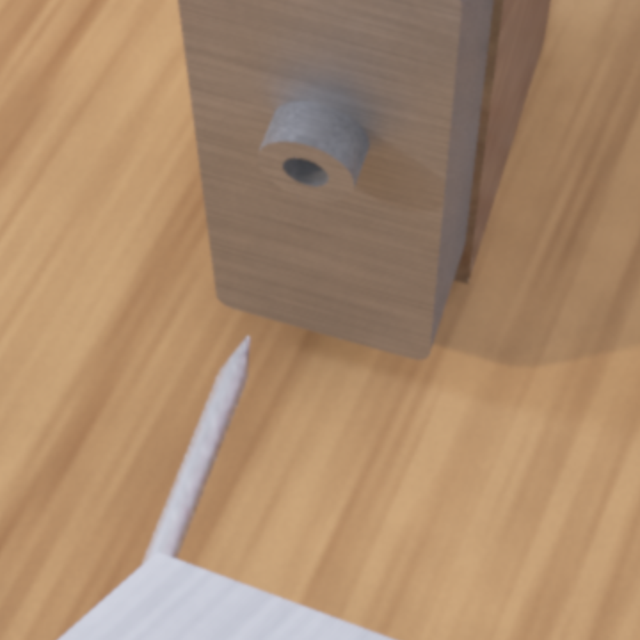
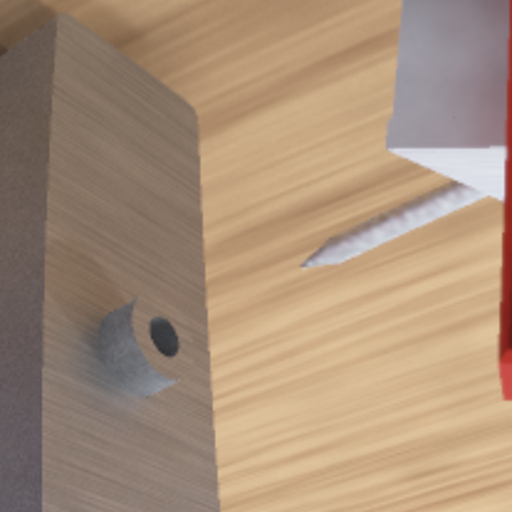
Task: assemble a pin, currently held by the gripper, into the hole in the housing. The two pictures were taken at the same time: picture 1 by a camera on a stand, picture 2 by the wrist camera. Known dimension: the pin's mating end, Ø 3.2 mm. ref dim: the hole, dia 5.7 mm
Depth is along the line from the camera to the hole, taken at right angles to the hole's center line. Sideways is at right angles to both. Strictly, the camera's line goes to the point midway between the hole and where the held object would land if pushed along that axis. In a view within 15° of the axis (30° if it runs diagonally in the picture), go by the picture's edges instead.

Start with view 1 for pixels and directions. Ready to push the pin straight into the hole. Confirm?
Yes. It's lined up and straight, so slide it straight in.
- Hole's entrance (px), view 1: [305, 172]
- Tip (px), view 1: [248, 337]
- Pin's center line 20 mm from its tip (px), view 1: [182, 503]
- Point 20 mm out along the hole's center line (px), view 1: [248, 317]
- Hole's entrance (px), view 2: [164, 336]
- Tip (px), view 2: [301, 266]
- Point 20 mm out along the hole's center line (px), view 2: [288, 274]
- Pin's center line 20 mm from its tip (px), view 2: [447, 198]
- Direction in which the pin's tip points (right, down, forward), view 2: [-0.85, 0.30, 0.43]
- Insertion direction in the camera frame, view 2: [-0.85, 0.30, 0.44]
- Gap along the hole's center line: 23 mm
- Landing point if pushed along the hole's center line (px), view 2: [159, 337]
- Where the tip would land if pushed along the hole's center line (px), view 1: [313, 171]
